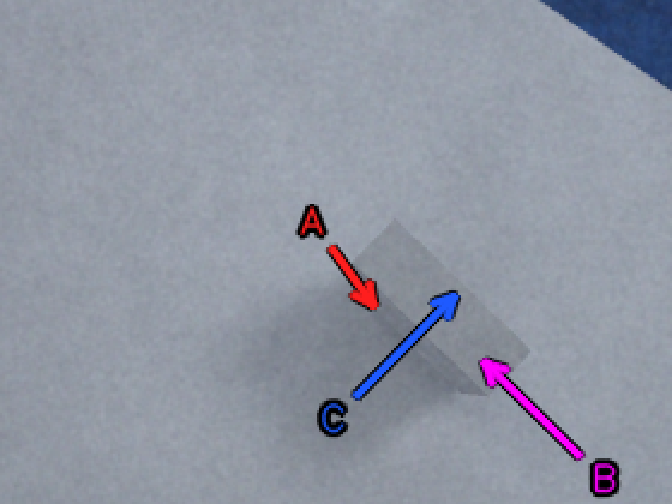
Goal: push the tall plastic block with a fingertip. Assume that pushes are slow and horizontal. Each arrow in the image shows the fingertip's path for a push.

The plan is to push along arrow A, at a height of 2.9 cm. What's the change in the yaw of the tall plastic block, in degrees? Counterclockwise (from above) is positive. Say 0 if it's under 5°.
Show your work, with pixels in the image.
The push goes from [332, 249] to [373, 304].
In the image, it goes mostly down.
The center of mass is at [431, 315].
The push's line passes left of the center of mass.
Pushing down, left of the center of mass, turns it counterclockwise.
Answer: 17
